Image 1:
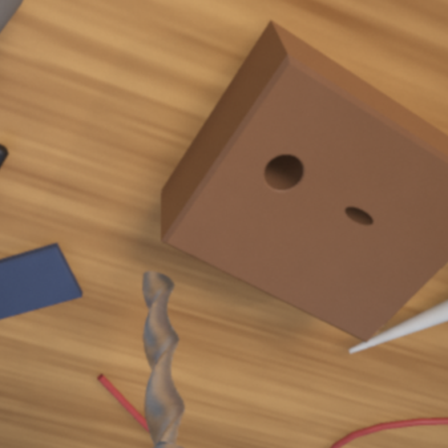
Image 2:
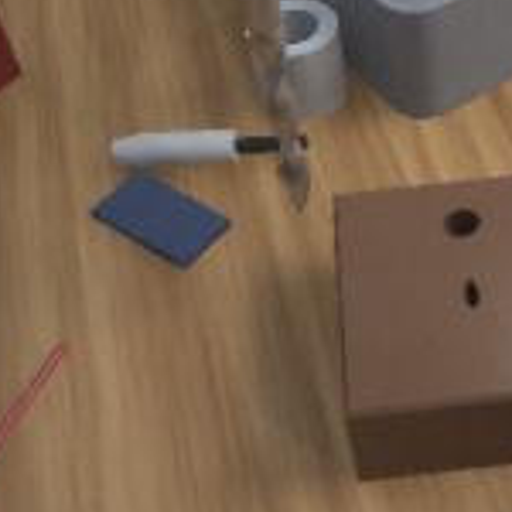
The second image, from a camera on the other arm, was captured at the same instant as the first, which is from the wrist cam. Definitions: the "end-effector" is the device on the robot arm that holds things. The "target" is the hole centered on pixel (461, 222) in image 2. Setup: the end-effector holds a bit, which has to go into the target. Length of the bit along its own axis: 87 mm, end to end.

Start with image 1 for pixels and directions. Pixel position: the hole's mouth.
(283, 173)

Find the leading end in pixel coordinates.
(158, 278)

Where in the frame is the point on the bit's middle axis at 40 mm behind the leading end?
(165, 417)

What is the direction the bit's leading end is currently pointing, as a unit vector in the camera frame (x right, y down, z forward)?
[-0.05, -0.60, 0.80]

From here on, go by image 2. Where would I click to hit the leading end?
(298, 199)

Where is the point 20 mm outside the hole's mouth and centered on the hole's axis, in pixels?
(456, 153)

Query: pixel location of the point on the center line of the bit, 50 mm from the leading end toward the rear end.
(261, 14)

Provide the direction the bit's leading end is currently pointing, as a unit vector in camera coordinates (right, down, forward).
[0.03, 0.61, 0.79]

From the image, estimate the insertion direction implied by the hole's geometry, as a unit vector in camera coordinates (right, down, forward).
[0.05, 0.64, 0.77]

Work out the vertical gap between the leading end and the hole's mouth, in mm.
2.0 mm

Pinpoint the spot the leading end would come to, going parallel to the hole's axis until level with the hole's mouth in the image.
(299, 206)

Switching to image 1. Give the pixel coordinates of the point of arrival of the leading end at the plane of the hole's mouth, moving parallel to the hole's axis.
(158, 273)

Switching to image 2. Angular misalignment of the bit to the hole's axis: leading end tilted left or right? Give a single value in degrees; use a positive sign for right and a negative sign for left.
-1

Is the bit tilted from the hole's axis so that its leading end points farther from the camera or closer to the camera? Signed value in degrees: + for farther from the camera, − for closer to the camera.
2

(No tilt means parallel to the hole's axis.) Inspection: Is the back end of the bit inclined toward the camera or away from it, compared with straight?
The back end is inclined 2° toward the camera.

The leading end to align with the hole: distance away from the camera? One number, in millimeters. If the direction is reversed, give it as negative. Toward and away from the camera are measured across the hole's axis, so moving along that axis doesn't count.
-10.8

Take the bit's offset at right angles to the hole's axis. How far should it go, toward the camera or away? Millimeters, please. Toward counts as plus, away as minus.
+10.8 mm

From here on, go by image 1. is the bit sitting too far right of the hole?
no

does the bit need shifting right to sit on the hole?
yes
